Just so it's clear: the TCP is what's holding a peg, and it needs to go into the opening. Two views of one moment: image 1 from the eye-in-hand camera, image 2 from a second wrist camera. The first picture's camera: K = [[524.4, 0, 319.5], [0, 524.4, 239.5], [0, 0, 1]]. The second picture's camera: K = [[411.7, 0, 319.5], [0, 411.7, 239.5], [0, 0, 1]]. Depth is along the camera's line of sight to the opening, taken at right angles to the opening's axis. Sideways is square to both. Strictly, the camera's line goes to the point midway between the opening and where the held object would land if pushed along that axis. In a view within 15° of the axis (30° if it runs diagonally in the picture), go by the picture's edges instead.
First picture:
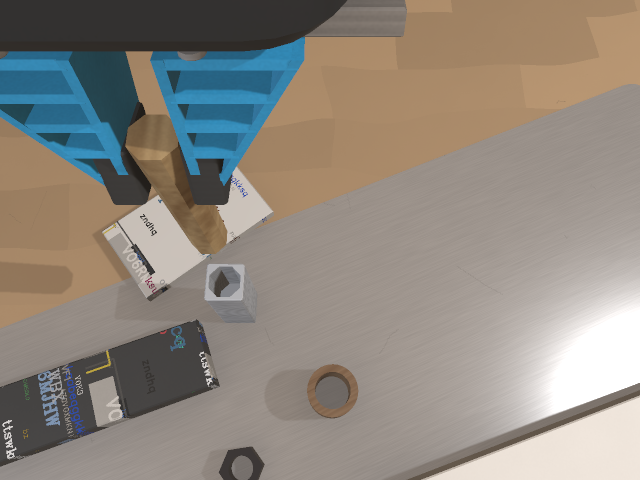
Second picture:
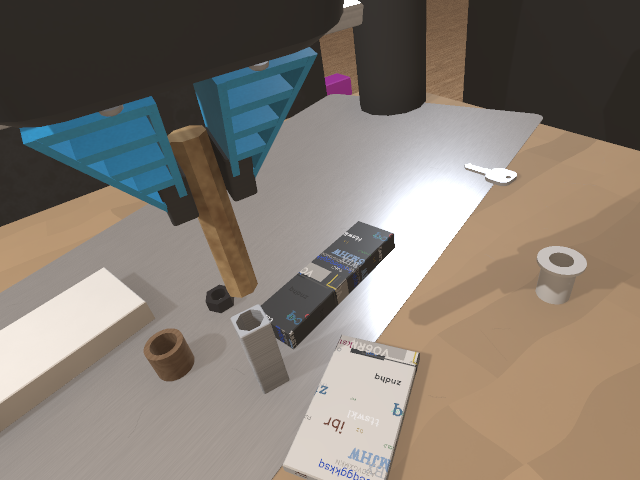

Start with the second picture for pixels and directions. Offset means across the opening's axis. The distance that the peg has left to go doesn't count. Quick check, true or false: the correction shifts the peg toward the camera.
False

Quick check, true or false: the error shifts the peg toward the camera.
True

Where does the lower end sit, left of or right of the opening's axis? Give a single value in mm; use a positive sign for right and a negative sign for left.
2.0

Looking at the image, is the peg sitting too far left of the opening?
No

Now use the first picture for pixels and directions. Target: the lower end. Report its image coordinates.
(209,237)

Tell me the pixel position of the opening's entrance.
(224,281)

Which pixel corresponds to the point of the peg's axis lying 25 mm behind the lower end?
(193,209)

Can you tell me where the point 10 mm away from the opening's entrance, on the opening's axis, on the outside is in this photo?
(220,274)

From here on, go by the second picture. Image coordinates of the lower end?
(242,286)

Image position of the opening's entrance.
(249,319)

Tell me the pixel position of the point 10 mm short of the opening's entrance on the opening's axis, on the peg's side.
(244,305)

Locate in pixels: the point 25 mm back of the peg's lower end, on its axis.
(224,239)

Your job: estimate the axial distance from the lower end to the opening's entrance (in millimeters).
27.6

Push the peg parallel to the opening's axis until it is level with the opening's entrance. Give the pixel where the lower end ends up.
(258,330)

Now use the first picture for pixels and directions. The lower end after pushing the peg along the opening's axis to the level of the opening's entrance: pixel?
(223,261)
